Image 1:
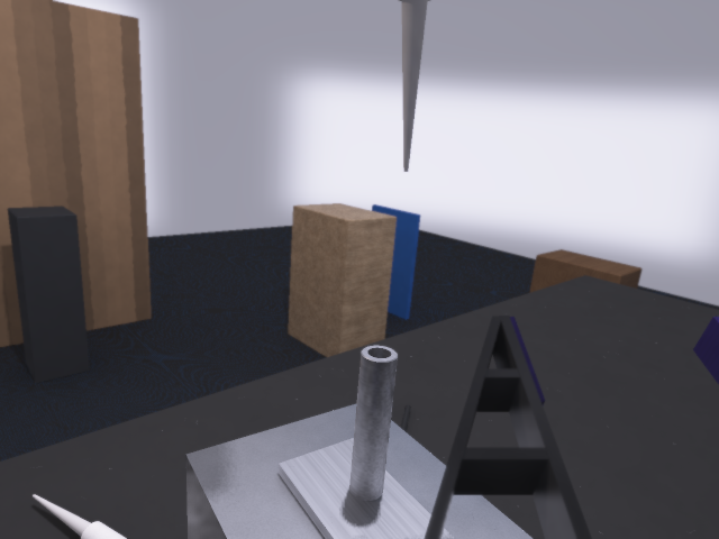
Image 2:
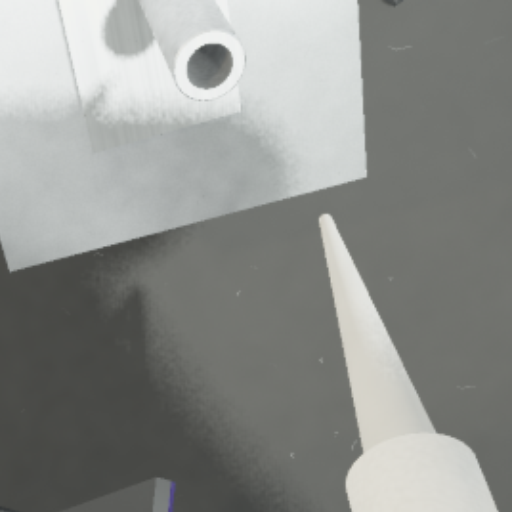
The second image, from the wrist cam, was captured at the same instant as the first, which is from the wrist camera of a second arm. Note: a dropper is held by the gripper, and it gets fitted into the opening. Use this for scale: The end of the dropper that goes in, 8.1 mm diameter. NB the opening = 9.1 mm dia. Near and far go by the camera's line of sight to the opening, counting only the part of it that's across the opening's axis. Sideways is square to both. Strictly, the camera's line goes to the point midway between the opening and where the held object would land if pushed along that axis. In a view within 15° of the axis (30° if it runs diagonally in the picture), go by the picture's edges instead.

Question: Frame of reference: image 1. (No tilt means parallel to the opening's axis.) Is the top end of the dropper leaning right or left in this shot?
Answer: Left.
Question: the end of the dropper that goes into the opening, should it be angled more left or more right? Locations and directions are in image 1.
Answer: left
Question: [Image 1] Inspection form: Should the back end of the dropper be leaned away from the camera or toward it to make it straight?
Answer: The back end should be leaned 5° away from the camera.
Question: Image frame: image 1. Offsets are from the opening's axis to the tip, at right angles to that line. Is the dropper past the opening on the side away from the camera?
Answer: Yes
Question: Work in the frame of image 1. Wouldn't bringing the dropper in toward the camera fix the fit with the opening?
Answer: Yes
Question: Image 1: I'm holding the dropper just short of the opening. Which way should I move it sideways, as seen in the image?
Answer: Left.
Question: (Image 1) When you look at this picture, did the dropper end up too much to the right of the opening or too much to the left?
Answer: right
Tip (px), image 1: (405, 171)
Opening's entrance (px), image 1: (379, 352)
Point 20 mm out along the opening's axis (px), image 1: (384, 303)
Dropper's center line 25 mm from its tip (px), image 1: (409, 95)
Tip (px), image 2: (324, 218)
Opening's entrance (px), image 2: (209, 66)
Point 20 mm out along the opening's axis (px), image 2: (229, 104)
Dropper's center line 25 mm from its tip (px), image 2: (358, 319)
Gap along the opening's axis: 68.4 mm
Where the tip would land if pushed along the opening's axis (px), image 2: (230, 58)
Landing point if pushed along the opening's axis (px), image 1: (387, 350)
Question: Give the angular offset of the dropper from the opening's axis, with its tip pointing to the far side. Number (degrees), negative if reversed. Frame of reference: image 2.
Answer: 0
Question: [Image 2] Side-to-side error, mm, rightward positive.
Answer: 4.0 mm
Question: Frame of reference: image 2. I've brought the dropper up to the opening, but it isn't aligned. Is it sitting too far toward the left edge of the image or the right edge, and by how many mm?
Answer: The right edge, 4.0 mm
